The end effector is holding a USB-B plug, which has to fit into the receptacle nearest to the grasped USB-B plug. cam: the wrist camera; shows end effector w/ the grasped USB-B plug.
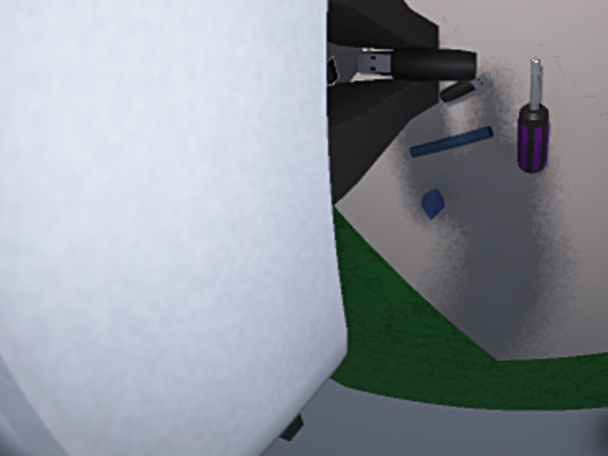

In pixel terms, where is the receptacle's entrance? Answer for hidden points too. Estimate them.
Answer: (330, 72)
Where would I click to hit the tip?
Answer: (361, 62)
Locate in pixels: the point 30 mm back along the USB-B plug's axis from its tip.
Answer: (448, 65)
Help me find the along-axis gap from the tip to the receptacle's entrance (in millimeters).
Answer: 12 mm
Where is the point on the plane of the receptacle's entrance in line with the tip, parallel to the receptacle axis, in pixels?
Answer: (331, 62)
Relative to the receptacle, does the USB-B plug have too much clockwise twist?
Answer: Yes.
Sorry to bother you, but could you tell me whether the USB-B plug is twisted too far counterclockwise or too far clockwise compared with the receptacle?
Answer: Clockwise
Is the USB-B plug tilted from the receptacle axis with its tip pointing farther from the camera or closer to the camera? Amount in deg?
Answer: Closer, 6°
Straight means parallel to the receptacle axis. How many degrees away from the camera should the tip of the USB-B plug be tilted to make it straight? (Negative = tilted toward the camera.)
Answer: 6°
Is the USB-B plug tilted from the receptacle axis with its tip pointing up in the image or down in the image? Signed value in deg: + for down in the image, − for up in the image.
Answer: -1
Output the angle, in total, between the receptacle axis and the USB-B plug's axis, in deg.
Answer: 6°
